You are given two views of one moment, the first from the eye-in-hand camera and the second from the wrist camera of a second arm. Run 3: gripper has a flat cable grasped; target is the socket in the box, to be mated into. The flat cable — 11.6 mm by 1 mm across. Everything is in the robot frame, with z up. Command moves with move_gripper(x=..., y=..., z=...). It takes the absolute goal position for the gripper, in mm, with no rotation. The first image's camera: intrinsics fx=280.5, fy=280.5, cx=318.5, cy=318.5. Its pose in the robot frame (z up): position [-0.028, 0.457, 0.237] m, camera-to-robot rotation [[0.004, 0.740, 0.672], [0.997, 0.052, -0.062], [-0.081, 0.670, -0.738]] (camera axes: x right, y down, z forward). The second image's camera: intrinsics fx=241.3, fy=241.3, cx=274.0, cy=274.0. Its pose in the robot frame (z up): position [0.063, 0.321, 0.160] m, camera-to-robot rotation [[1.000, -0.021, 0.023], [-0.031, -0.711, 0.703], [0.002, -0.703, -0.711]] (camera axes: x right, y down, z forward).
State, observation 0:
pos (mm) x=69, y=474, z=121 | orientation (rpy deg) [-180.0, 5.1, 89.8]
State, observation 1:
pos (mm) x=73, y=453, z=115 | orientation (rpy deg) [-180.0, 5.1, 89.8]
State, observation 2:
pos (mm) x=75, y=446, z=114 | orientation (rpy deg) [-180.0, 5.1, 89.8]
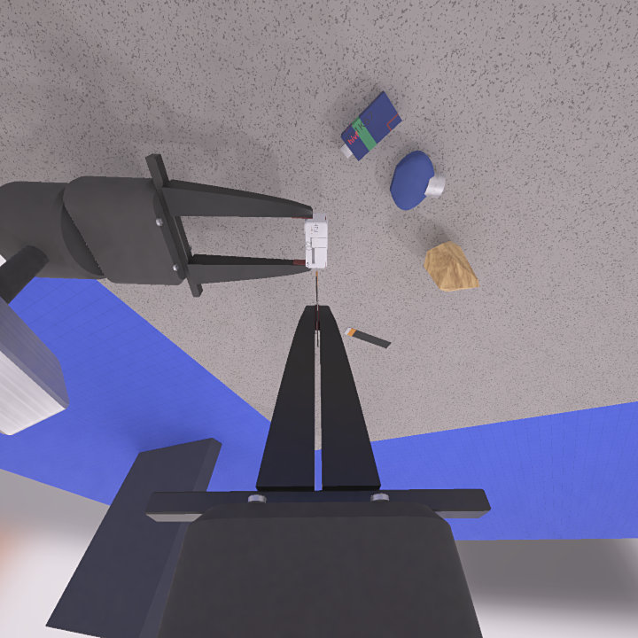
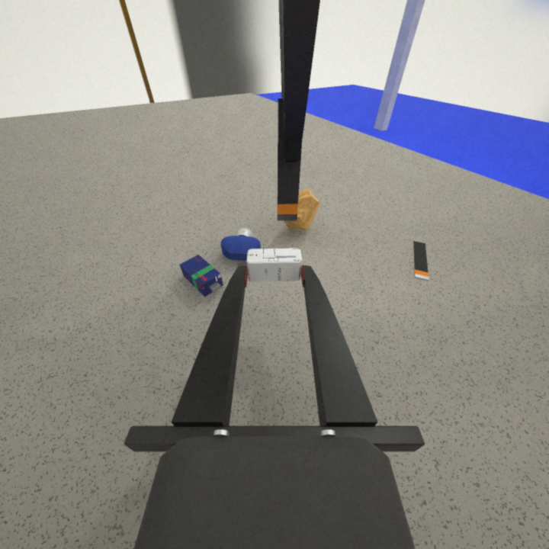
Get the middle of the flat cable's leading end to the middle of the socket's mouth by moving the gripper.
move_gripper(x=75, y=441, z=90)
